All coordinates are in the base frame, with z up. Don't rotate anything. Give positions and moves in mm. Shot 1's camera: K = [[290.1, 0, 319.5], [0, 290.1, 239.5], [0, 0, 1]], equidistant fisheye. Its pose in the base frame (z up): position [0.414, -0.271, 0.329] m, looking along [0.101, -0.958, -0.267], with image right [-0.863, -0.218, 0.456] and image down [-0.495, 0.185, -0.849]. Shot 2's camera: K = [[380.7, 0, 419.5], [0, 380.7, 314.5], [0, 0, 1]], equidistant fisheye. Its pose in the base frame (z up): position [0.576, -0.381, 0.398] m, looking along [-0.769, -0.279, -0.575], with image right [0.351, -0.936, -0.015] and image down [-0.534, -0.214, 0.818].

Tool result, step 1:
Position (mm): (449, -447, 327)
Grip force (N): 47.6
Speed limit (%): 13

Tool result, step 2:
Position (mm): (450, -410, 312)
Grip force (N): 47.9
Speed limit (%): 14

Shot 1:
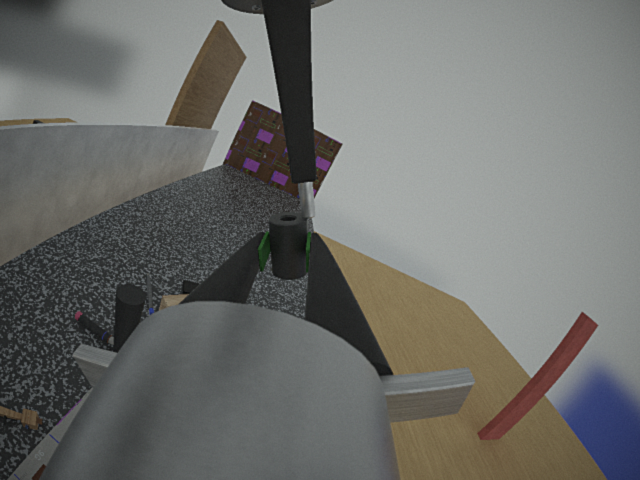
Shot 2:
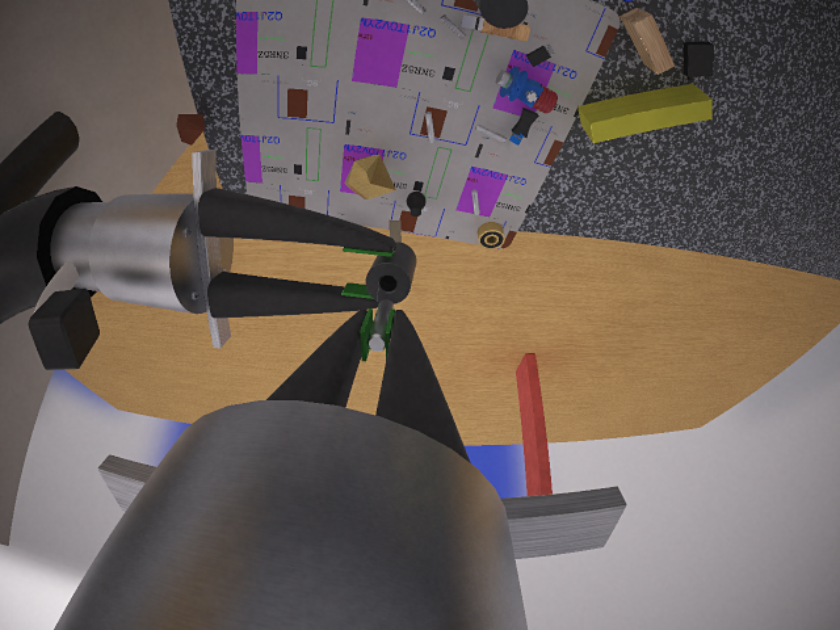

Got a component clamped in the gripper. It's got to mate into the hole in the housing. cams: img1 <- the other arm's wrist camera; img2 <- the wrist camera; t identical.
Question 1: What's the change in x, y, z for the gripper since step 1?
(1, 37, -15)
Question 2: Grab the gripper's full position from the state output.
(450, -410, 312)
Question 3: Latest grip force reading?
47.9 N
